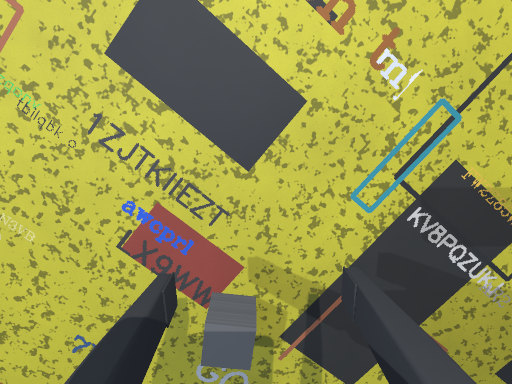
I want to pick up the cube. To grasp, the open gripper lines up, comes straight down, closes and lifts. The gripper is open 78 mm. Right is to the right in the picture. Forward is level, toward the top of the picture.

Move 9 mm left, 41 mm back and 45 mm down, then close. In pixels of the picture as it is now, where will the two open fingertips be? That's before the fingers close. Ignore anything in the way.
(185, 304) and (302, 300)

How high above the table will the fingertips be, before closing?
8 mm

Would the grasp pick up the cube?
Yes.

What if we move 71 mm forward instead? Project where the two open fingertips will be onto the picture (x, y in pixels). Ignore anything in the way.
(165, 134) and (355, 128)

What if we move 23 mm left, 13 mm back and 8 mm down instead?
(135, 302) and (289, 297)

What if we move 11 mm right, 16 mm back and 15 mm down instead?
(205, 297) and (350, 292)

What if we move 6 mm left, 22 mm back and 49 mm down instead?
(189, 274) and (306, 270)

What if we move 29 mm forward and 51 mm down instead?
(194, 199) and (319, 195)

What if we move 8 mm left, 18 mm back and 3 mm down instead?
(162, 317) and (320, 312)
